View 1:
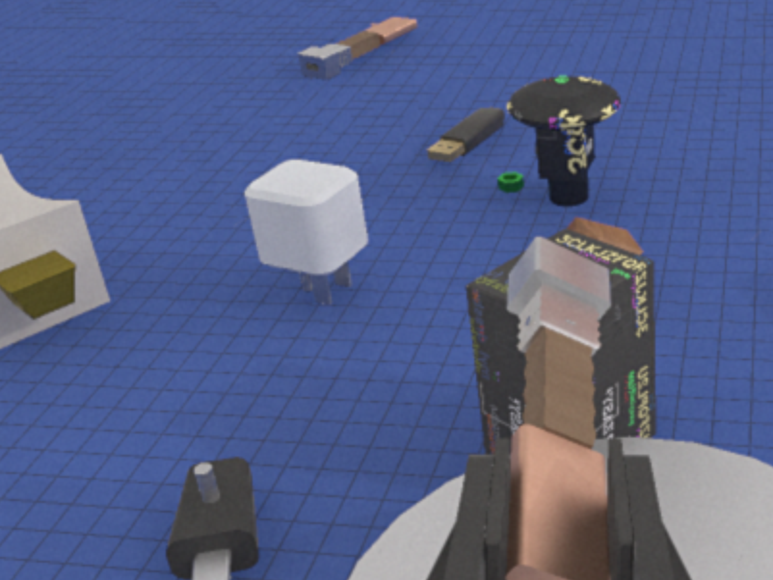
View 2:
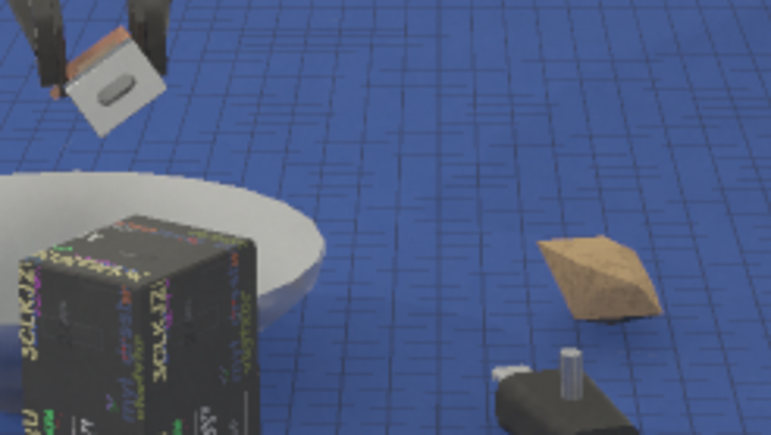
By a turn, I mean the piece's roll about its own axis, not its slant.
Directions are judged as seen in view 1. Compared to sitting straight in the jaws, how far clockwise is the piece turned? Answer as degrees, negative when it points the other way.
31
